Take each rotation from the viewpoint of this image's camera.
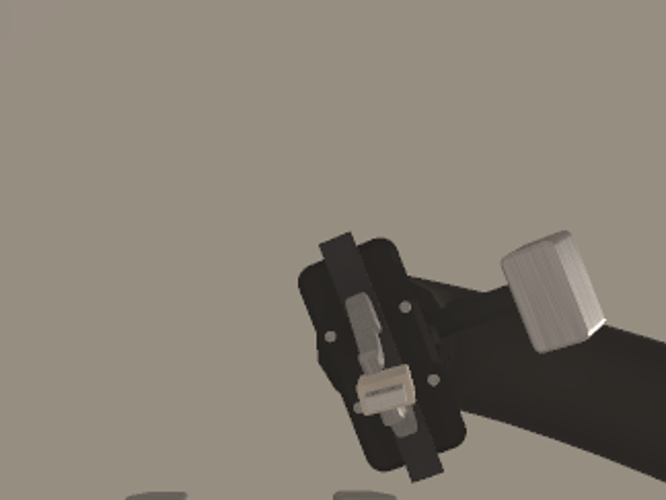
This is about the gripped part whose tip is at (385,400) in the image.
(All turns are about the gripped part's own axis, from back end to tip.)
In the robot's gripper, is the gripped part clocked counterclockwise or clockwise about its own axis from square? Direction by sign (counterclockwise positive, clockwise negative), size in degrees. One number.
-6.4
